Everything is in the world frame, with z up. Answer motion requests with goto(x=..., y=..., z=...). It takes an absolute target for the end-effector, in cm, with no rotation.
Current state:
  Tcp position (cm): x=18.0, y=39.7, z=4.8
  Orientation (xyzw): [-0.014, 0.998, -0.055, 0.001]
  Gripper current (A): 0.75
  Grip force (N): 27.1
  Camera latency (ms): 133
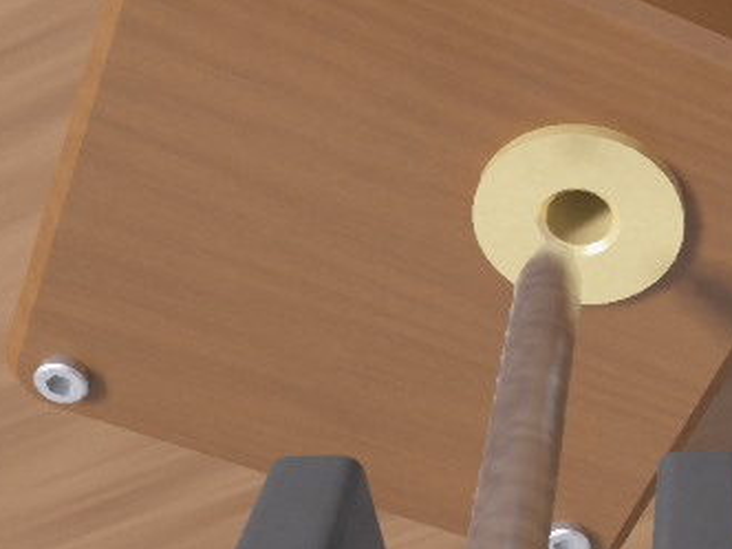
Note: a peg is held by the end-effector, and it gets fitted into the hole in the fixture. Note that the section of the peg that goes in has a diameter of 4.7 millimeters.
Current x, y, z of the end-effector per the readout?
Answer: x=18.0, y=39.7, z=4.8
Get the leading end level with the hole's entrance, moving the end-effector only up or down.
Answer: goto(x=18.0, y=39.7, z=4.0)
